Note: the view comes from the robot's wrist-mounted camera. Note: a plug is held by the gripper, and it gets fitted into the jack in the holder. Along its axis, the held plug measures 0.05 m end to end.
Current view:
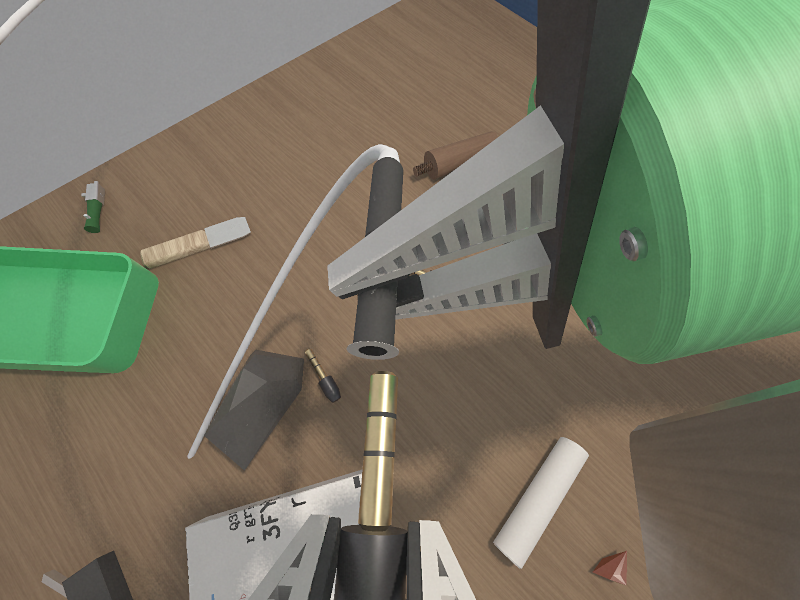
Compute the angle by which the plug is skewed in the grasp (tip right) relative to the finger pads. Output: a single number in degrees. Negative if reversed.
0
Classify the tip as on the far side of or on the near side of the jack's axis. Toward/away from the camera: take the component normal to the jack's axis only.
Far side
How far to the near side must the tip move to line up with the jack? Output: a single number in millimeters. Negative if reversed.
1.2
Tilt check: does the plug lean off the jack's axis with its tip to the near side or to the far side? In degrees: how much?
0°
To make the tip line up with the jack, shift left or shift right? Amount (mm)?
Left, 3.0 mm
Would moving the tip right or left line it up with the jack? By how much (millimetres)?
Left, 3.0 mm
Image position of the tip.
[384, 373]
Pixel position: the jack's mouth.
[373, 350]
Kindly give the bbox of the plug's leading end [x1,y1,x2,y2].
[374, 370, 394, 376]
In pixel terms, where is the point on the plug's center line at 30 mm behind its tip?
[374, 529]
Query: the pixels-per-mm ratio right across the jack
4.3
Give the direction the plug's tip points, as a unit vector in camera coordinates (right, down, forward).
[0.05, -0.89, 0.45]
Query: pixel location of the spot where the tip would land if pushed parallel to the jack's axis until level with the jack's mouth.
[385, 353]
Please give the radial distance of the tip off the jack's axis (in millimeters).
3.3 mm
